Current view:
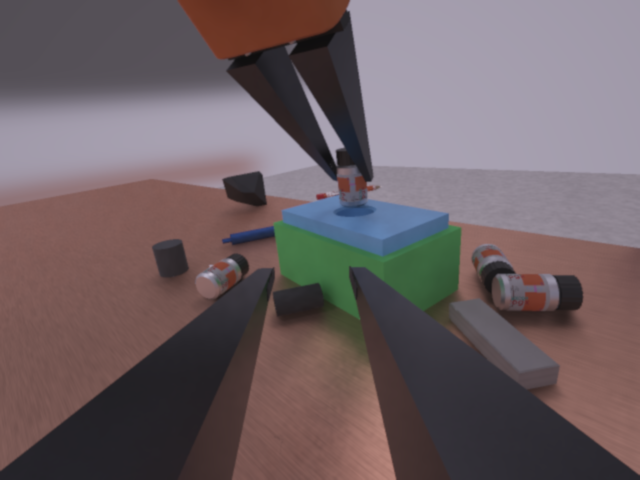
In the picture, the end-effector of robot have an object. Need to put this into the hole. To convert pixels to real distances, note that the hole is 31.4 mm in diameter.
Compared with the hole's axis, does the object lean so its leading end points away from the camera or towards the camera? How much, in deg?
away, 2 degrees
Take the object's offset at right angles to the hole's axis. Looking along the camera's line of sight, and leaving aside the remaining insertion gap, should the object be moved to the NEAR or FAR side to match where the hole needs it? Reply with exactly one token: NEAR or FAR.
NEAR
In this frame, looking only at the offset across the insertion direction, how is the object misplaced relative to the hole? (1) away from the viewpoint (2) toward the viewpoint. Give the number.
1
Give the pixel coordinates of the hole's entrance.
[354, 210]
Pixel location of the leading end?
[353, 203]
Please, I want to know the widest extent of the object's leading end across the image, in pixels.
24 px
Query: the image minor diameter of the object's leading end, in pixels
7 px
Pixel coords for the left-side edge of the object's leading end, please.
[342, 204]
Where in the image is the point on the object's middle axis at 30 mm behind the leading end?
[351, 169]
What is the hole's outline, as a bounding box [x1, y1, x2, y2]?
[335, 205, 373, 216]
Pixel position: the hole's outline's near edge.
[355, 216]
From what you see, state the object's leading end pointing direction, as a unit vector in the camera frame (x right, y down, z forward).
[0.11, 0.92, 0.37]
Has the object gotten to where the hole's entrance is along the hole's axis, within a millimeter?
yes
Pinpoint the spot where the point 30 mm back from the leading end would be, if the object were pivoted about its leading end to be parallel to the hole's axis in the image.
[351, 169]
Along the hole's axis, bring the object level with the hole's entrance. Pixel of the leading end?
[353, 204]
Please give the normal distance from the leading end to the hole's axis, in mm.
20.6 mm
